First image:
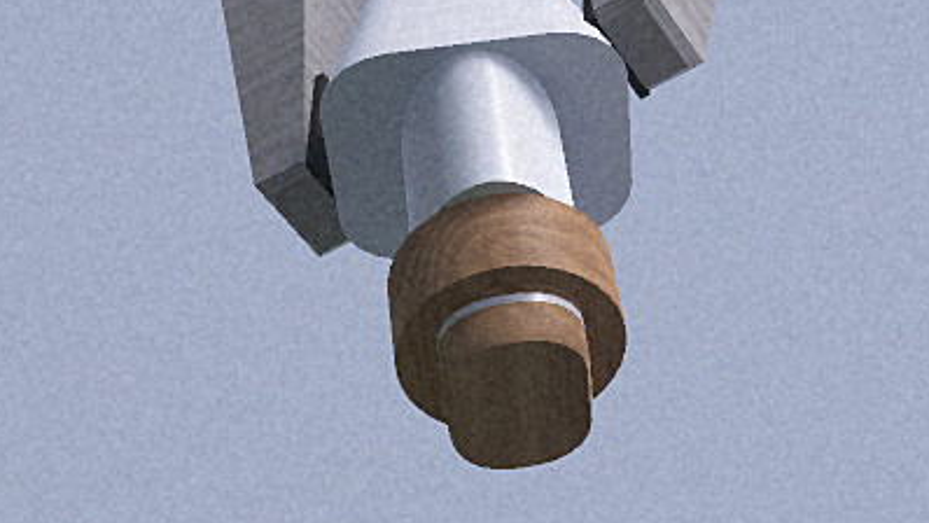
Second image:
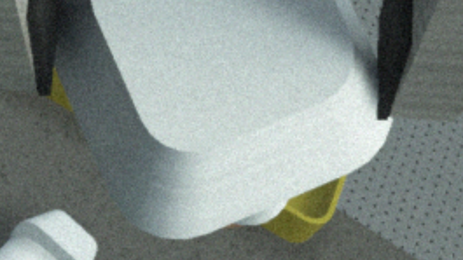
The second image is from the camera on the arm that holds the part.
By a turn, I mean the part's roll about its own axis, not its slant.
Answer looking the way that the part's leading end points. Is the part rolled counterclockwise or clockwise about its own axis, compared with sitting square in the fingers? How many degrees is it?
counterclockwise, 28°
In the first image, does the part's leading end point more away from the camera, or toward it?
toward
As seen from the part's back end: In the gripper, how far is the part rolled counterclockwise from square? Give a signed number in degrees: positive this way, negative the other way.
28
